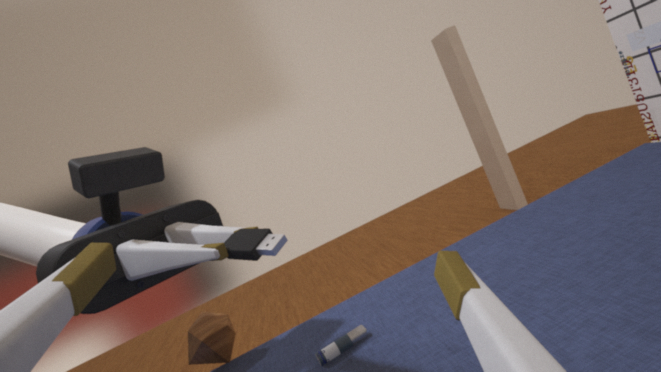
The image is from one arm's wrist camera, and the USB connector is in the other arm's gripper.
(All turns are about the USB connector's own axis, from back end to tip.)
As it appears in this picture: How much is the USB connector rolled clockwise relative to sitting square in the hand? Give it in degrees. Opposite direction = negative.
-19.7
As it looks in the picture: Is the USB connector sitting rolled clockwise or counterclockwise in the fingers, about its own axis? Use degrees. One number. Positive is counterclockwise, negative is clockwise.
19.7
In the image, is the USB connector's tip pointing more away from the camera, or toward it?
toward
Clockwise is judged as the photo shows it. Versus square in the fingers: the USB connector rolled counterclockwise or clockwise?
counterclockwise
